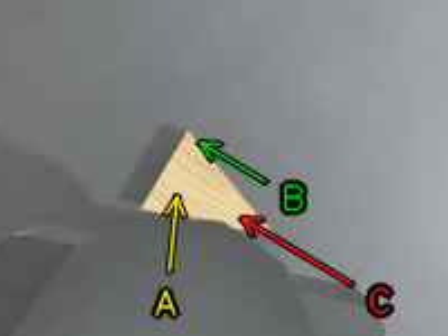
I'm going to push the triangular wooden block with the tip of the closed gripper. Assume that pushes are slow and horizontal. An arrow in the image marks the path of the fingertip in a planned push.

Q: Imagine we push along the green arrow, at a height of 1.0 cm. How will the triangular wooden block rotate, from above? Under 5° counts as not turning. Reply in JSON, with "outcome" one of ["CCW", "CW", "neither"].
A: {"outcome": "CCW"}
